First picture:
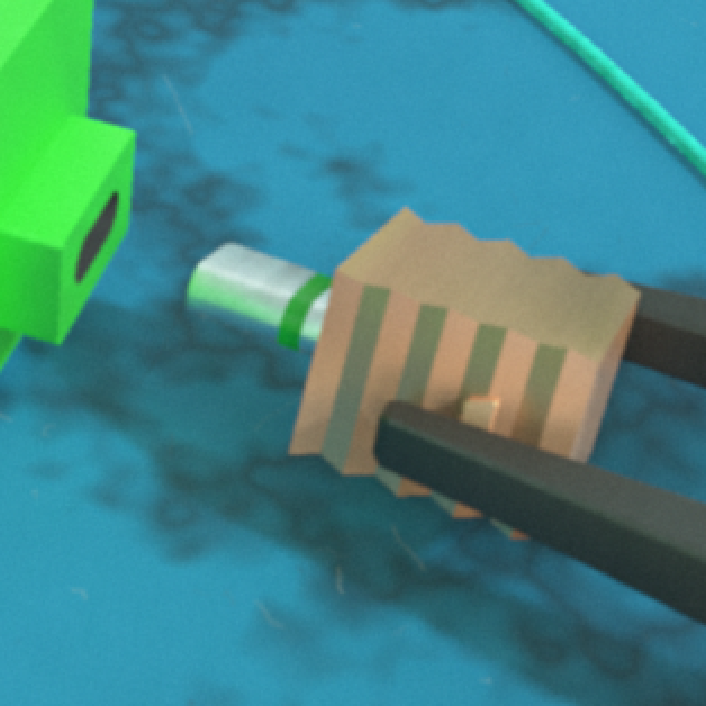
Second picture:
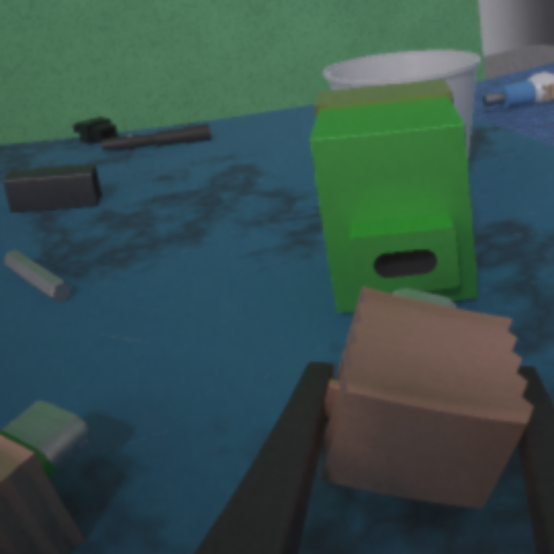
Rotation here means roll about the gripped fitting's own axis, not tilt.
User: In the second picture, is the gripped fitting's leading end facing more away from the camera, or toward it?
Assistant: away

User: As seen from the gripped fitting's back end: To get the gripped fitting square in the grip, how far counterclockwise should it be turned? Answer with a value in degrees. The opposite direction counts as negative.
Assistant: +14

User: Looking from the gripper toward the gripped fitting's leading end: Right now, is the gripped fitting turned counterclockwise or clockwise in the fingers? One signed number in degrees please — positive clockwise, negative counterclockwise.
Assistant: +14
